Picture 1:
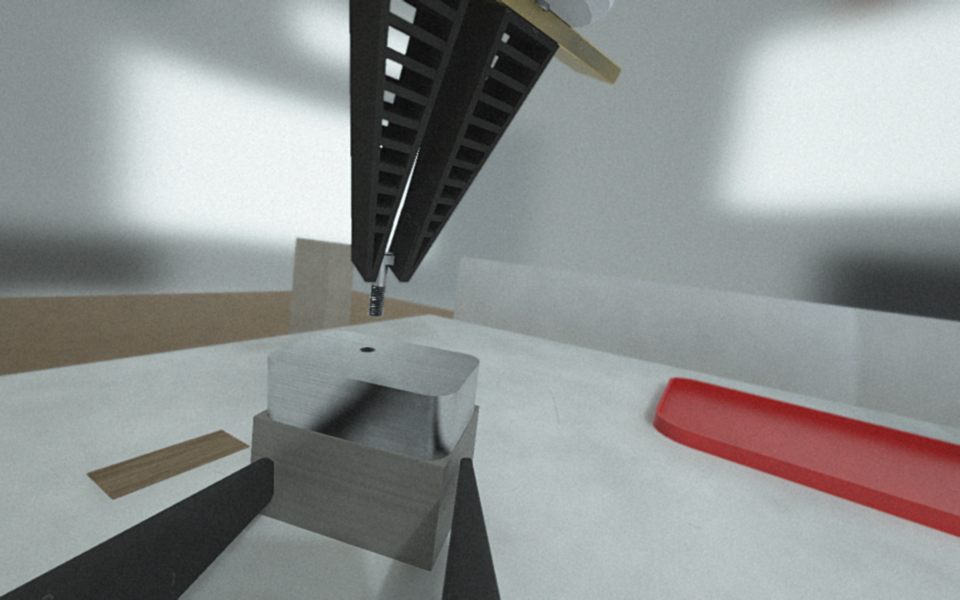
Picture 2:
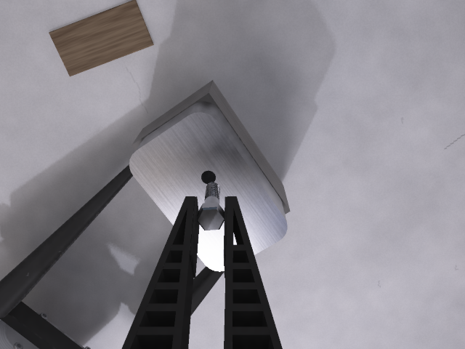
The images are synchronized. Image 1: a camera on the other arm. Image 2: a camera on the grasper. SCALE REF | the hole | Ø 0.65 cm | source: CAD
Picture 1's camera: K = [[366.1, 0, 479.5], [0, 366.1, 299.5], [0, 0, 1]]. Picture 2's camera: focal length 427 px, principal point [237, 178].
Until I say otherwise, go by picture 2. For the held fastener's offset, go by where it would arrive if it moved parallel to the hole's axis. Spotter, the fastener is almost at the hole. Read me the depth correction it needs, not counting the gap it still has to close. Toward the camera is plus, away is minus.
-1.2 mm
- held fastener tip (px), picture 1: [375, 315]
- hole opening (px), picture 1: [367, 349]
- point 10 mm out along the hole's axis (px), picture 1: [369, 325]
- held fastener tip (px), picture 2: [213, 188]
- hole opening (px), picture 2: [208, 177]
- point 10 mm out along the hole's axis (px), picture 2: [207, 186]
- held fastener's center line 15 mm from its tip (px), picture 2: [211, 205]
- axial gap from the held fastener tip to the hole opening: 13.8 mm
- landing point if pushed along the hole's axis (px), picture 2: [214, 176]
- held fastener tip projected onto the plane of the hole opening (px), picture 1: [373, 348]

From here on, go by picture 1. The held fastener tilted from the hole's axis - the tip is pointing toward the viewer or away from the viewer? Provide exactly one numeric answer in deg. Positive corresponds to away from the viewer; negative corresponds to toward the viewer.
2

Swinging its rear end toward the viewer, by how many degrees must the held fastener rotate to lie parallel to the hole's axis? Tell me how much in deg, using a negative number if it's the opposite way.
-2
